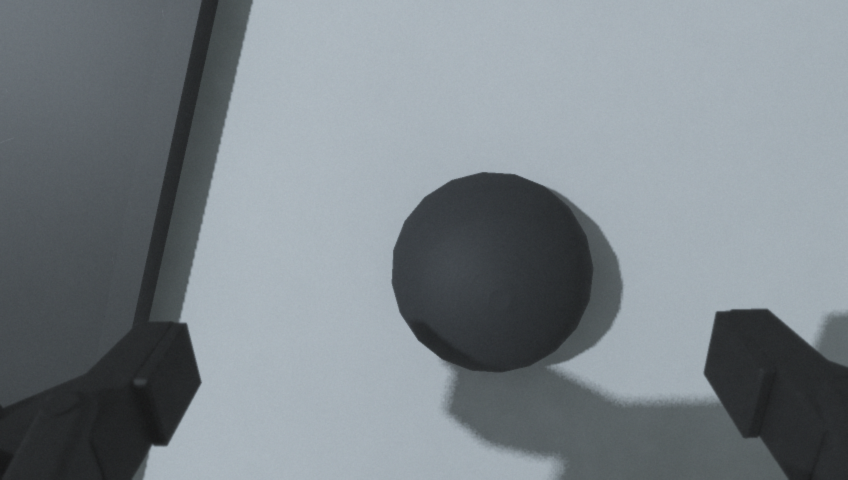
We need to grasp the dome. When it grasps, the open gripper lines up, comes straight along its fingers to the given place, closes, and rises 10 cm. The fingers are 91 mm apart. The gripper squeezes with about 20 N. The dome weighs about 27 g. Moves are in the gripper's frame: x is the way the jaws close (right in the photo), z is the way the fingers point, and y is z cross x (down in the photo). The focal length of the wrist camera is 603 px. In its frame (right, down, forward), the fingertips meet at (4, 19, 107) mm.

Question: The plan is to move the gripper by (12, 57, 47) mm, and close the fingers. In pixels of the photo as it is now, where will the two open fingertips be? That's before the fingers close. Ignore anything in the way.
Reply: (333, 416) and (650, 411)

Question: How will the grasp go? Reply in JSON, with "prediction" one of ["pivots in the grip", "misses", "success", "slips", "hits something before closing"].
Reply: {"prediction": "misses"}

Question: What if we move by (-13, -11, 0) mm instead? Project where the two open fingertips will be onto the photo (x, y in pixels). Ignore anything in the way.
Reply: (105, 300) and (637, 288)

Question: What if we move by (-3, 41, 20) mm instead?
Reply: (249, 441) and (631, 436)

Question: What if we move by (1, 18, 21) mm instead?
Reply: (251, 361) and (660, 353)
